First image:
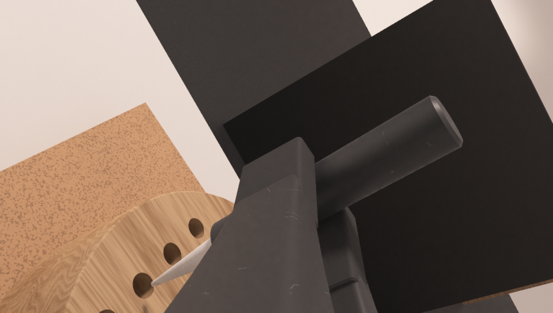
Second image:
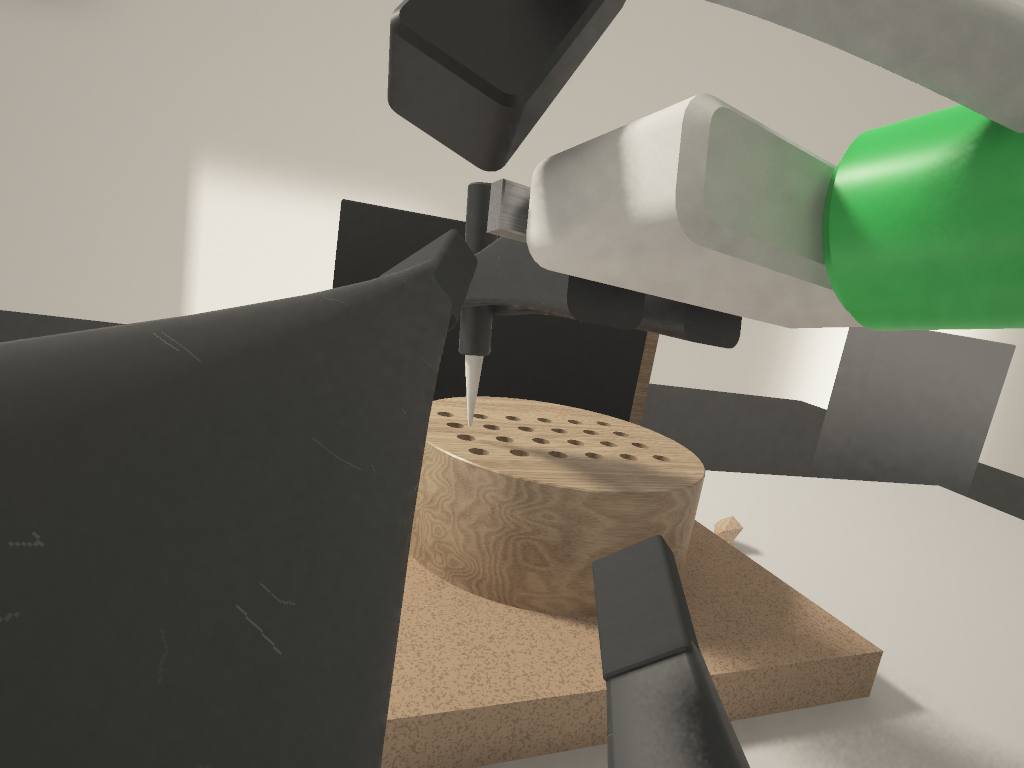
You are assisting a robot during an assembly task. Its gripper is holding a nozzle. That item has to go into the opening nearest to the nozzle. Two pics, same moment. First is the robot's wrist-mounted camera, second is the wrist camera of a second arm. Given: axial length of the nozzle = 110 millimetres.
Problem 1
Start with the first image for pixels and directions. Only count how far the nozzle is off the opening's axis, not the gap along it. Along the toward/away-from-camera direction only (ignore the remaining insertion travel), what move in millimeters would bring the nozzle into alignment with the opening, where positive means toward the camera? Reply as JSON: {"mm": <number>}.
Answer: {"mm": -1.6}
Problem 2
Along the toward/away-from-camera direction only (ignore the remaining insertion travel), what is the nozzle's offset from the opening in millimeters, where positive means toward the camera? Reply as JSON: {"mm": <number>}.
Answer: {"mm": 1.6}
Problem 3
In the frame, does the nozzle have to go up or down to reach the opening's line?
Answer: It has to go up in the frame.
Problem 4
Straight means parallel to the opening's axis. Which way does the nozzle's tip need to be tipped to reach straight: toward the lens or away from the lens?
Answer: Away from the lens, by 2.2°.
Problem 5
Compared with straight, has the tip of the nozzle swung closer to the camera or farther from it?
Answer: closer
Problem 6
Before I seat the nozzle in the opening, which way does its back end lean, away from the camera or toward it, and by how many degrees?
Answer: Away from the camera, by 2.2 degrees.
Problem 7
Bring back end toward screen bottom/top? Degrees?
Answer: Toward screen bottom, 5.2°
